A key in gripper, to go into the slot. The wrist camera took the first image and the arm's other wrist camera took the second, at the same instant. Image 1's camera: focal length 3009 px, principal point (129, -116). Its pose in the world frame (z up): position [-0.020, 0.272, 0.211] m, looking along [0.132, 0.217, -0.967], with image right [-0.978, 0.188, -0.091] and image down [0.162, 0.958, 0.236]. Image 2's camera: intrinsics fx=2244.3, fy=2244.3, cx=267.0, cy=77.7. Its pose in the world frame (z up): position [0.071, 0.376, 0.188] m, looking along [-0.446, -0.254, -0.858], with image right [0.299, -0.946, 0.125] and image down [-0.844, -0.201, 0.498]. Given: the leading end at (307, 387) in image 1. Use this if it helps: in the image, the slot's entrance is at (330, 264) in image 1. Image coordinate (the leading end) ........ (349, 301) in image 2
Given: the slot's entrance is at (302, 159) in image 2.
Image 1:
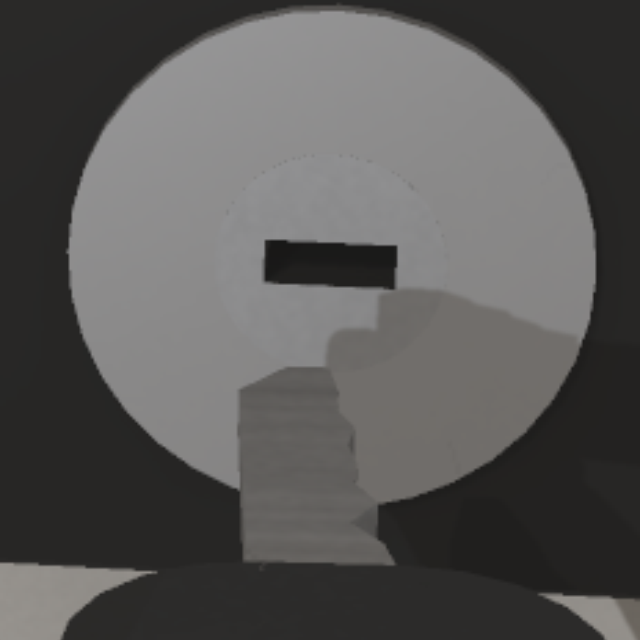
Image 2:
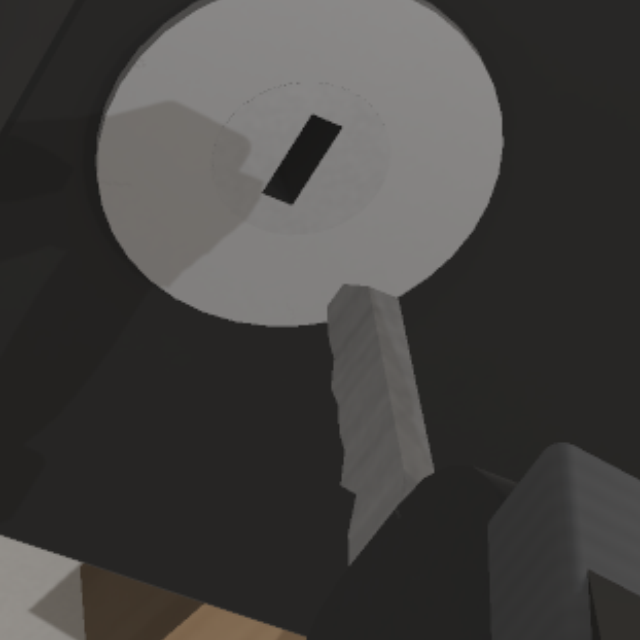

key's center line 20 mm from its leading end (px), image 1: (325, 572)
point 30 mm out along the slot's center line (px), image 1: (313, 494)
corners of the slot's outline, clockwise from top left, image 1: (264, 239), (397, 245), (395, 289), (263, 282)
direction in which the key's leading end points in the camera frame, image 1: [0.02, -0.24, 0.97]
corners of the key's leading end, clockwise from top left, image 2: (343, 283), (372, 295), (355, 318), (326, 306)
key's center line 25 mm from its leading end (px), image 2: (400, 583)
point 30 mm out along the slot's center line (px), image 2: (369, 420)
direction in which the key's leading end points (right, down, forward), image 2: [-0.08, -0.55, 0.83]
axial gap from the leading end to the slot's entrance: 18.3 mm
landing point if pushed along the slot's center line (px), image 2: (310, 154)
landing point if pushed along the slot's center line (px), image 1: (318, 258)

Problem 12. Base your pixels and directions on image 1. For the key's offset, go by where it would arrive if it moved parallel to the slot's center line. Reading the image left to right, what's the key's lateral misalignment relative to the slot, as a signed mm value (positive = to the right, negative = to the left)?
-0.7 mm

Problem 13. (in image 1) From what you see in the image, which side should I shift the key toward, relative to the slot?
The right

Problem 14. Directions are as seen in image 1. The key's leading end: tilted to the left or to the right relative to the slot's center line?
left

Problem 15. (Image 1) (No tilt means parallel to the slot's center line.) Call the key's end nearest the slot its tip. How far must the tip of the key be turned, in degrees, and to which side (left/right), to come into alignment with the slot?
4.2 degrees, right

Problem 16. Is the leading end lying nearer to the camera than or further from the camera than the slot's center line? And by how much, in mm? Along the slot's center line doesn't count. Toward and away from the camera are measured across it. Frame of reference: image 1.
nearer, 0.3 mm
